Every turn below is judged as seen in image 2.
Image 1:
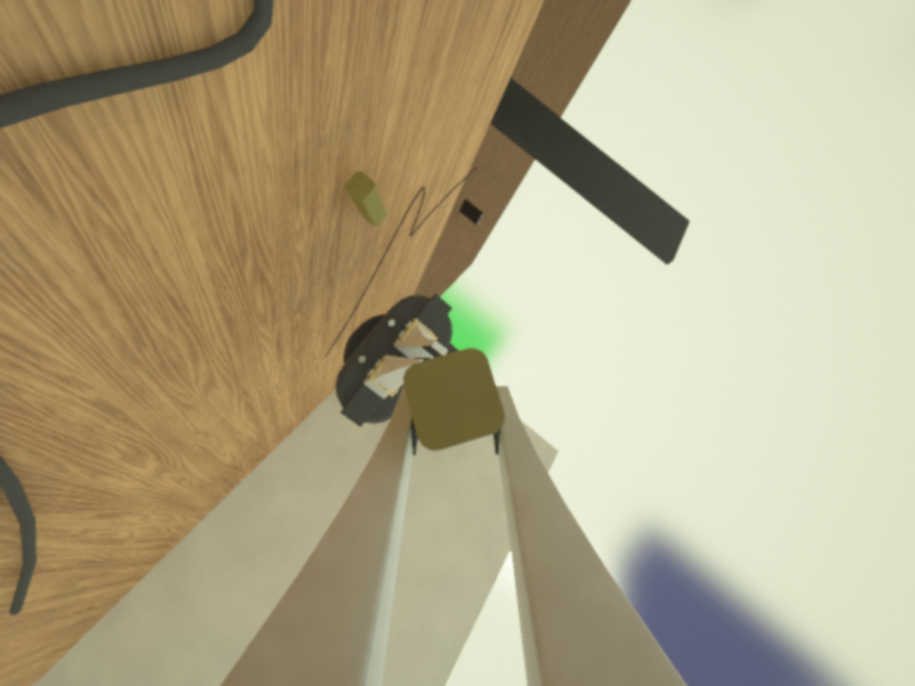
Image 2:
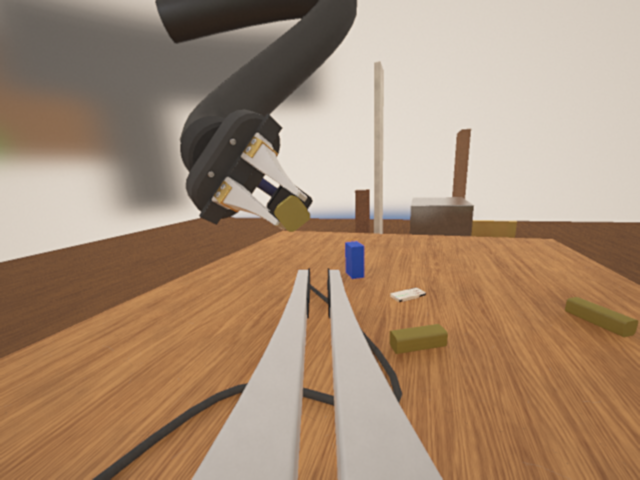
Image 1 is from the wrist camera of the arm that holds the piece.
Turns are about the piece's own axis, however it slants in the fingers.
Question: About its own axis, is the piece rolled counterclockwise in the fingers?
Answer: no
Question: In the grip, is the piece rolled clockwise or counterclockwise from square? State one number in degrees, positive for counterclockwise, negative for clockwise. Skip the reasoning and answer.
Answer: -17
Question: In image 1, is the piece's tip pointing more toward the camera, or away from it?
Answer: away
